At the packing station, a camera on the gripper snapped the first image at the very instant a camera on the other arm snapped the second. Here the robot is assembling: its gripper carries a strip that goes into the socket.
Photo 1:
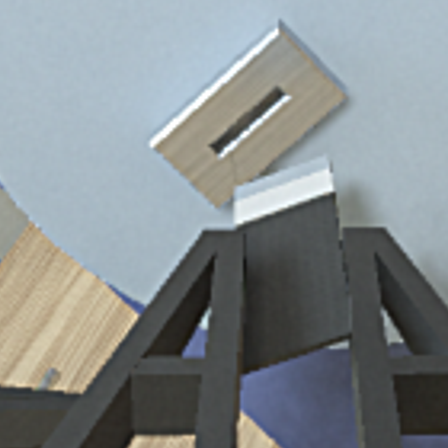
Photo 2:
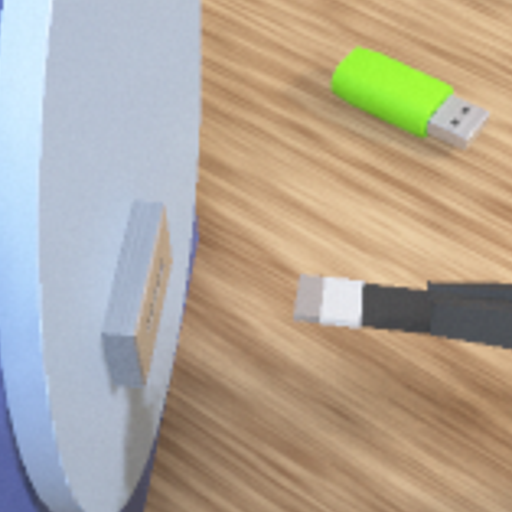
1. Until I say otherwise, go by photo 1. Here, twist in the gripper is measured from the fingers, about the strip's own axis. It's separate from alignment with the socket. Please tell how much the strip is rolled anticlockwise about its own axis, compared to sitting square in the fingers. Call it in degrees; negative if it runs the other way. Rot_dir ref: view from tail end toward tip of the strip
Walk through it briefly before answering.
Across its tip, its midline runs from [236, 191] to [329, 158]
Square in the fingers, that would run from [233, 176] to [332, 173]
So it's rolled about 20° anticlockwise
=> 20
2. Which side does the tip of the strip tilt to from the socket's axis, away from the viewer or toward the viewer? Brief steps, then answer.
If it were straight, the strip would be seen about 23° from end-on
It's seen about 24° from end-on
Its tail end leans 24 - 23 = 1° away from the viewer, so its tip points toward the viewer
=> Toward
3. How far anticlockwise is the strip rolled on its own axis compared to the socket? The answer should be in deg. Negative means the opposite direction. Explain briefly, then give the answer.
Across its tip, its midline runs from [236, 191] to [329, 158]
Matched to the socket, that would run from [247, 206] to [319, 143]
So it's rolled about 22° clockwise
=> -22
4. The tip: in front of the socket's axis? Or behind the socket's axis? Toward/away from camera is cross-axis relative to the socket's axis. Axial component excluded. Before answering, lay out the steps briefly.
Photo 1: tip at [282, 175], socket at [247, 122]
Photo 2: tip at [296, 296], socket at [155, 295]
Let g be the gap along the axis, d the offset away from photo 1's camera, and s the offset to the right in photo 1
s ≈ 4.8 mm
In photo 1 it looks 6.1 mm out along the axis: 0.35 g + 0.93 d - 0.03 s = 6.1
In photo 2 it looks 21.4 mm out along the axis: 0.98 g + 0.03 d + 0.18 s = 21.4
Solving: g = 21.0 mm, d = -1.2 mm
=> In front
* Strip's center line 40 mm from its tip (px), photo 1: [293, 350]
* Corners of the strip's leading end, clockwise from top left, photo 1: [235, 187], [327, 154], [330, 162], [238, 195]
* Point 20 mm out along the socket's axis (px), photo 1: [243, 179]
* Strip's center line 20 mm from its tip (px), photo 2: [426, 311]
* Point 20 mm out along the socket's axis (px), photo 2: [287, 308]
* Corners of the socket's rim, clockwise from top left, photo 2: [162, 259], [163, 266], [149, 333], [147, 326]
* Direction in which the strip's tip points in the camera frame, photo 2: [-0.99, -0.12, 0.04]
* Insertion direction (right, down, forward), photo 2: [-0.99, -0.10, 0.08]
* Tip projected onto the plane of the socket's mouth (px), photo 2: [162, 284]
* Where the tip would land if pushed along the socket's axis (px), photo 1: [283, 115]
